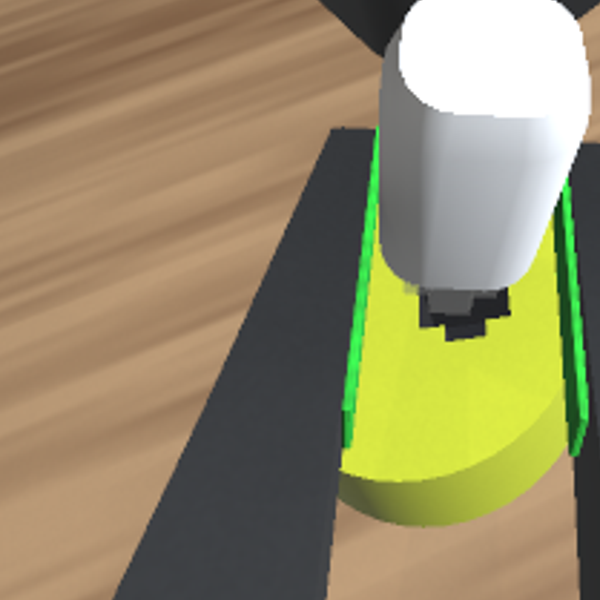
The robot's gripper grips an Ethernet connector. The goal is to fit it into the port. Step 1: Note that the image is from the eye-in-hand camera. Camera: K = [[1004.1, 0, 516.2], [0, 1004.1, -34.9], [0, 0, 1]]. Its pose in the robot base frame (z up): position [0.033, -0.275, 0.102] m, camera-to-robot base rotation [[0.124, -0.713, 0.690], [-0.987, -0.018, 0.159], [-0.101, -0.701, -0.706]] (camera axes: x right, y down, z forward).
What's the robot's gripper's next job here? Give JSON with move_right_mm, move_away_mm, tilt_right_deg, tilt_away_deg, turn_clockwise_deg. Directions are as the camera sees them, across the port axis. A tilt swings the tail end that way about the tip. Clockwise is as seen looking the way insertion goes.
{"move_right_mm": 0.5, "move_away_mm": -0.6, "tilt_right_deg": -8, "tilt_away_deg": 14, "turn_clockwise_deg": -6}
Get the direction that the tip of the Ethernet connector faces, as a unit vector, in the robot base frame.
[0.15, 0.23, -0.96]
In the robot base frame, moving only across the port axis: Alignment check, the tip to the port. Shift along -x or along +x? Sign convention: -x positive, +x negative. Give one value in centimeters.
0.03
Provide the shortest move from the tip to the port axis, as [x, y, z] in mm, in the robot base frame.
[-0.3, -0.7, 0.0]
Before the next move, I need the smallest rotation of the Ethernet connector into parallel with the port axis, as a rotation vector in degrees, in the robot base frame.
[-14, 9, 0]
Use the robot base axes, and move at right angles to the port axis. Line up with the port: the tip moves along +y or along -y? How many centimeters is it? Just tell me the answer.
0.07 cm -y
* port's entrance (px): (463, 297)
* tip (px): (450, 270)
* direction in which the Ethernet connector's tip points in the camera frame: [-0.11, 0.56, 0.82]
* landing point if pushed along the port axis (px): (458, 295)
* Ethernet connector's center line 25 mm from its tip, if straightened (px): (417, 158)
